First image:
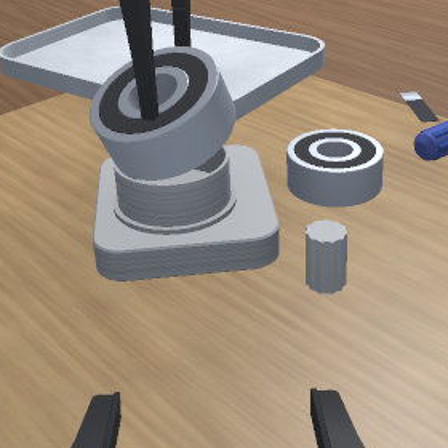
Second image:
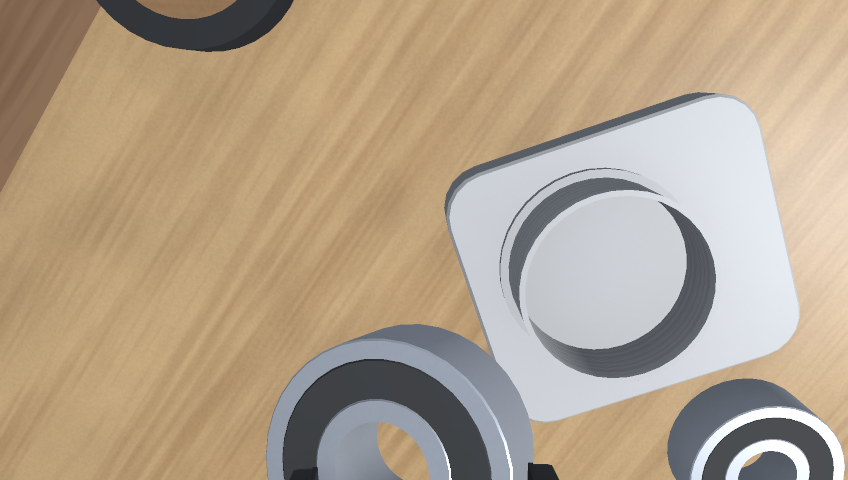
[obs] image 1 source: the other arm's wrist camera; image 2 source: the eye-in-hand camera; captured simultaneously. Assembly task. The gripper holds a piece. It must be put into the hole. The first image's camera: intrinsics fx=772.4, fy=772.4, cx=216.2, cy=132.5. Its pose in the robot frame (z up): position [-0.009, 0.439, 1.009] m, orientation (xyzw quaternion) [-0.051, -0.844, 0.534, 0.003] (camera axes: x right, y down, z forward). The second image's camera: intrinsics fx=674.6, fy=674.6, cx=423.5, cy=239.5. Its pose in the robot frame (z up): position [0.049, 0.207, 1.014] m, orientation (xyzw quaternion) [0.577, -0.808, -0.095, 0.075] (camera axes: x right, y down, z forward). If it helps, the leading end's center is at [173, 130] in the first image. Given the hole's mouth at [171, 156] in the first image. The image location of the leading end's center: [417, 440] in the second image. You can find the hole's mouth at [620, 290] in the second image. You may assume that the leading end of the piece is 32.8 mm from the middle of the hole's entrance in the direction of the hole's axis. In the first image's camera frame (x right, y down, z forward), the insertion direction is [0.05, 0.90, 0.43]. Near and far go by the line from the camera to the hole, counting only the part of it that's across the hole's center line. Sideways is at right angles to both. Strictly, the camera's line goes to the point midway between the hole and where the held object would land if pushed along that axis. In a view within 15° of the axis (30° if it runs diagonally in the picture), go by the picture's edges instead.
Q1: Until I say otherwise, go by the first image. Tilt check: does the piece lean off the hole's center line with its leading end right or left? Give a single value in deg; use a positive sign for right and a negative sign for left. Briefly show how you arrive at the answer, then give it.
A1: Leading end at [173, 130]
10 mm back along its center line: [160, 106]
If it were straight, that would be at [170, 99]
The difference has a component of 10.4 px left
At about 3.38 px/mm, that's 10.4 / 3.38 = 3.1 mm
Its back end leans asin(3.1 / 10) = 18° that way, so its leading end points right
Answer: 18
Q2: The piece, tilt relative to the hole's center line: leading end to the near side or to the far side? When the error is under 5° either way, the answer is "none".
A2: Far side
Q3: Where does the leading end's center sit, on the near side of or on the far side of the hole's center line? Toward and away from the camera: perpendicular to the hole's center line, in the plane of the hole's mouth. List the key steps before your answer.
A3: The first image: leading end at [173, 130], hole at [171, 156]
The second image: leading end at [417, 440], hole at [620, 290]
Let g be the gap along the axis, d the offset away from the first image's camera, and s the offset to the right in the first image
s ≈ 1.3 mm
In the first image it looks 8.0 mm out along the axis: 0.89 g + 0.45 d = 8.0
In the second image it looks -42.8 mm across the axis (right is positive): 0.9 d - 0.43 s = -42.8
Solving: g = 32.7 mm, d = -46.9 mm
Answer: Near side
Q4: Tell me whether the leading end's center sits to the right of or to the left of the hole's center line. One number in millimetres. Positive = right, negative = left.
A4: 1.3
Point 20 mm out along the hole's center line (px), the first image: [167, 108]
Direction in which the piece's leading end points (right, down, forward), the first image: [0.33, 0.69, 0.64]
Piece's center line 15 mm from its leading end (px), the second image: [384, 469]
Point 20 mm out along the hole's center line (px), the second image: [652, 323]
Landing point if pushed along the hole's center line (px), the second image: [417, 361]
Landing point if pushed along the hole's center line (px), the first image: [180, 222]
